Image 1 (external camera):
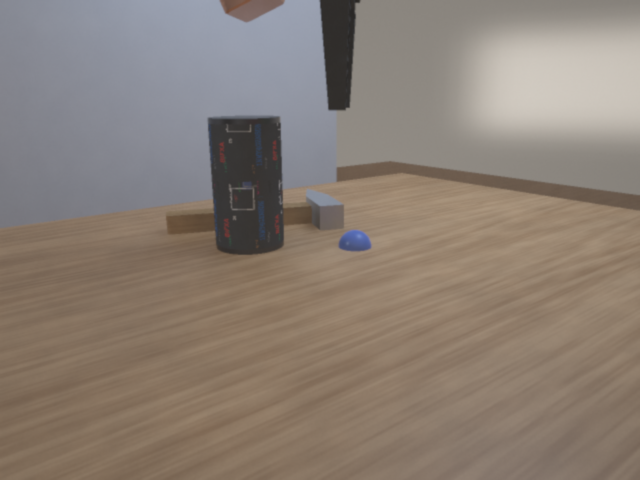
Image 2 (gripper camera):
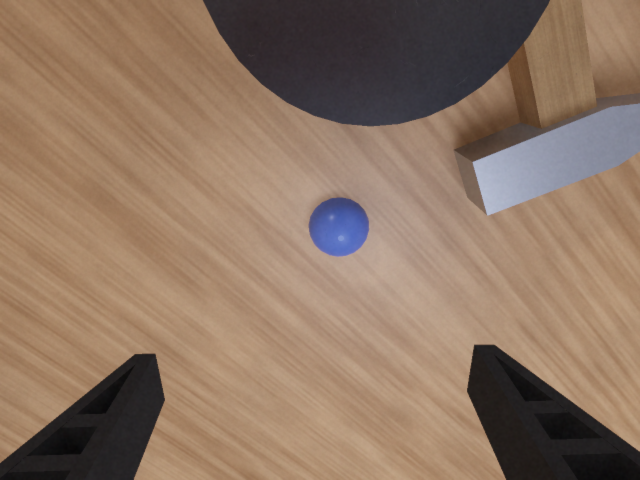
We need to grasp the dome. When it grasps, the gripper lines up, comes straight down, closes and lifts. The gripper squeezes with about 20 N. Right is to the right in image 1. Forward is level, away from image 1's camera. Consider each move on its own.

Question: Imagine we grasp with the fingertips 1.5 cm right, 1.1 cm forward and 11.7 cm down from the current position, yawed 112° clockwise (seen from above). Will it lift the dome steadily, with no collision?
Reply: No.

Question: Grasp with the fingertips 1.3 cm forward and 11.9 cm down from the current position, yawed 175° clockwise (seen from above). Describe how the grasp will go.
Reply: It slips out as the fingers close.
